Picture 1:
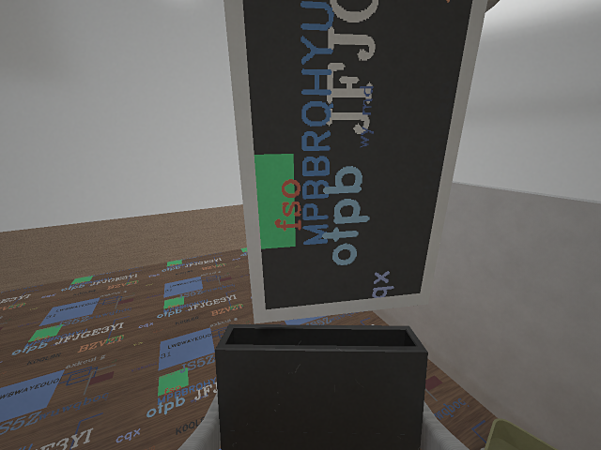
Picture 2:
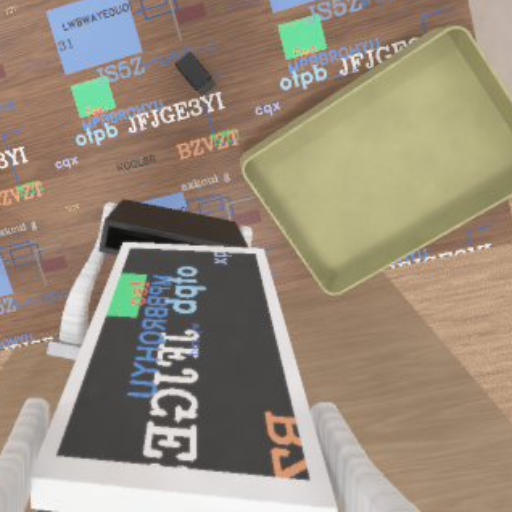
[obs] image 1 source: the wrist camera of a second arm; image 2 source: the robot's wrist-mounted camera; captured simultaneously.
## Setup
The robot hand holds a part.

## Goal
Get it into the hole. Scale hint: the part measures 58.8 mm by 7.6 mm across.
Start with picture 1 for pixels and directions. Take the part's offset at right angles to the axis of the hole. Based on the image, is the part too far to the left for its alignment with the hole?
No

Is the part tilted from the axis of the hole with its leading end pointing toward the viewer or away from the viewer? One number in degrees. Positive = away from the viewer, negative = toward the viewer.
11

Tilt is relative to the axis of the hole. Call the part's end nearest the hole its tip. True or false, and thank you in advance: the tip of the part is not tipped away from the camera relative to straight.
False

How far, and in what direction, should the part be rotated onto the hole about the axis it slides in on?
10 degrees clockwise

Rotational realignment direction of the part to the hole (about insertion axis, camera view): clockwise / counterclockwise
clockwise

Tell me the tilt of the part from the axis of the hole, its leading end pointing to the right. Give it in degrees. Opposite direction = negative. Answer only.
-1

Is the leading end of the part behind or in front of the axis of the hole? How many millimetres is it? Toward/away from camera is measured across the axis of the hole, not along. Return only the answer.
Behind, 4 mm

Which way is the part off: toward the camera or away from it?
Away from the camera, 4 mm.

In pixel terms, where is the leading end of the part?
(341, 306)

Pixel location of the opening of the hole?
(319, 336)

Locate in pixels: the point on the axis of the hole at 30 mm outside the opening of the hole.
(320, 249)

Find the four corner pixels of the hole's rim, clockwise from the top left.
(233, 327), (405, 328), (416, 345), (224, 343)

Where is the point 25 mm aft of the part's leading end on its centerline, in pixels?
(345, 239)

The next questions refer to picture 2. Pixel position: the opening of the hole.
(173, 250)

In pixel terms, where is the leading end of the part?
(192, 253)

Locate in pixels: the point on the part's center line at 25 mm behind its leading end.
(190, 285)

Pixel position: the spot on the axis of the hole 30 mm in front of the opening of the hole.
(171, 272)

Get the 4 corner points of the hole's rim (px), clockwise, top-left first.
(108, 226), (243, 253), (239, 275), (104, 247)

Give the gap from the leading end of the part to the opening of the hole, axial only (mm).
9 mm

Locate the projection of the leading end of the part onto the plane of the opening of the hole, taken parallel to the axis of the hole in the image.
(191, 247)

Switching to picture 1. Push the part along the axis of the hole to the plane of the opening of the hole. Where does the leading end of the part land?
(341, 331)
